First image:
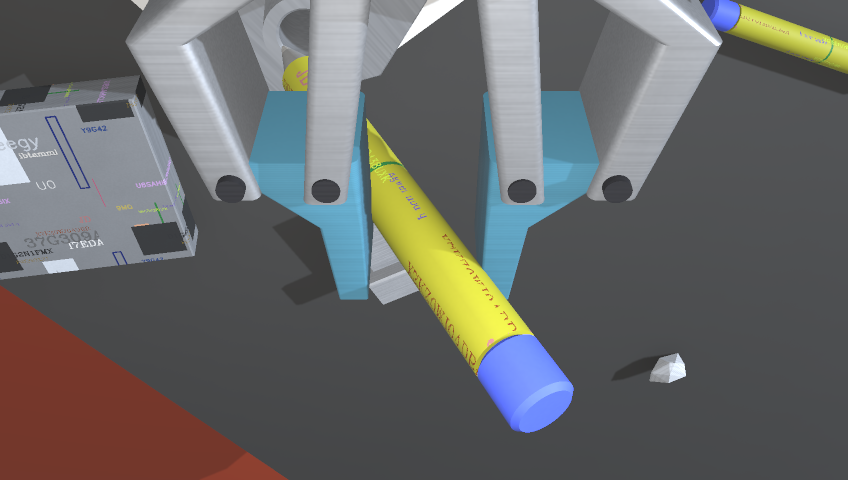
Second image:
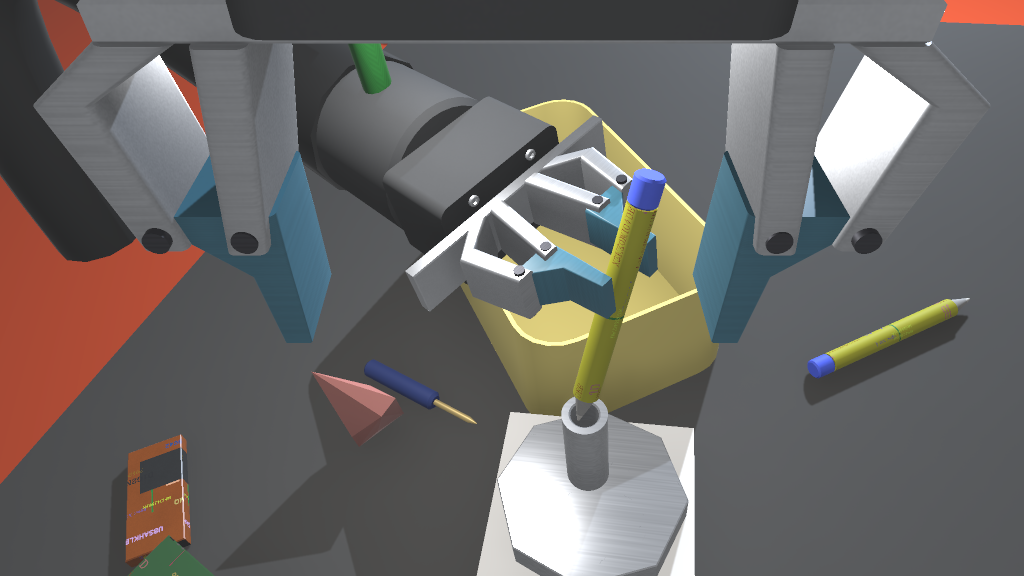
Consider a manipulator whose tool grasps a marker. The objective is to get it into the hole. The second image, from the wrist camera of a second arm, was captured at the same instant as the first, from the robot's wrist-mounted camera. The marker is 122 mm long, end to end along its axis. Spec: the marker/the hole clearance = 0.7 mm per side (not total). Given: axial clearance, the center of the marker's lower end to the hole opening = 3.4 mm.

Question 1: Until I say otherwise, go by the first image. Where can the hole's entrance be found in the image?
[304, 34]
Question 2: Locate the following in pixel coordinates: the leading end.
[283, 47]
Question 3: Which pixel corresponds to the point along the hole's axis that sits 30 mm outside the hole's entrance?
[304, 98]
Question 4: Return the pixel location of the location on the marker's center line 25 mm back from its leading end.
[318, 96]
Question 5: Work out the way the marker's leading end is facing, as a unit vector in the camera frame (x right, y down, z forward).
[-0.46, -0.63, 0.63]
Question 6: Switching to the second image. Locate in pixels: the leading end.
[578, 419]
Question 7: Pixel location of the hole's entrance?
[584, 414]
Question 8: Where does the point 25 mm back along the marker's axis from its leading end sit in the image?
[590, 378]
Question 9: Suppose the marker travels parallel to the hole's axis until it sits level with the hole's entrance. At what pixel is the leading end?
[578, 423]
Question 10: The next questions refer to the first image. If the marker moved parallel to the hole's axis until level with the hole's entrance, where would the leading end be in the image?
[283, 41]
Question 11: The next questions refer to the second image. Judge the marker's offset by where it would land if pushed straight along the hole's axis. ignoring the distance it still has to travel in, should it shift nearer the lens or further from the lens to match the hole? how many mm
further from the lens, 5.0 mm
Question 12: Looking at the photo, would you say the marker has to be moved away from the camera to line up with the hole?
Yes
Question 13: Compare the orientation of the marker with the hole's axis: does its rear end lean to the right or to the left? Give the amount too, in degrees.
right, 15°
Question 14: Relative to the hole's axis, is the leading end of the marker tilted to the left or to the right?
left
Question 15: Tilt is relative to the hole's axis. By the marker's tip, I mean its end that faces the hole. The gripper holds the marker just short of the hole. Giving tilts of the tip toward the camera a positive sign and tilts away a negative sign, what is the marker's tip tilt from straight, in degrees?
+14°
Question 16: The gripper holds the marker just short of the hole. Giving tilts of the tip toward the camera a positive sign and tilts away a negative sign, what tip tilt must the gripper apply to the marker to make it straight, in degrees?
-14°
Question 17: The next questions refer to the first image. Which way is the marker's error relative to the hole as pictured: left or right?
Left
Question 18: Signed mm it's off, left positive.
5.4 mm
